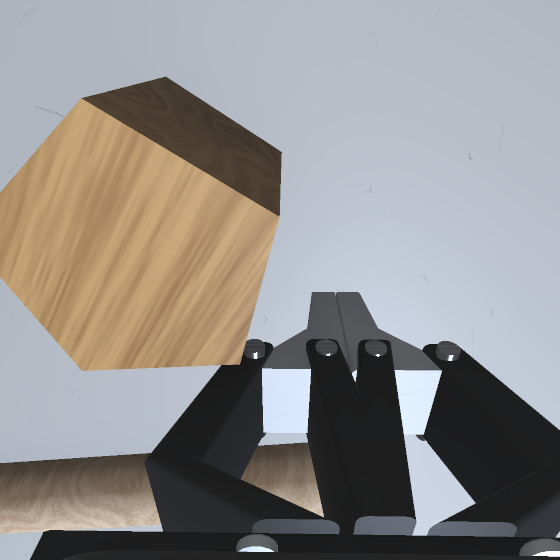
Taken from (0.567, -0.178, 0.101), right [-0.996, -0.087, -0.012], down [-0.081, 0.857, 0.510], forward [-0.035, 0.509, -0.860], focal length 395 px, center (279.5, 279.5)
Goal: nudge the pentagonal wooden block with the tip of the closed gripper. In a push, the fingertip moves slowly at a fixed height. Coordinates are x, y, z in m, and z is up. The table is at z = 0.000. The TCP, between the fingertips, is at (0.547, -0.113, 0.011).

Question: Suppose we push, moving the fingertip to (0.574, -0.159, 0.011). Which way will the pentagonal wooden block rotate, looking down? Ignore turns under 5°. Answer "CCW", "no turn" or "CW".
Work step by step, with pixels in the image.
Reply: The push goes from (333, 321) to (243, 144).
In the image, it goes mostly up.
The center of mass is at (165, 222). Projected to the push's height, it's at (177, 205).
The push's line passes right of the center of mass.
Pushing up, right of the center of mass, turns it counterclockwise.
Answer: CCW
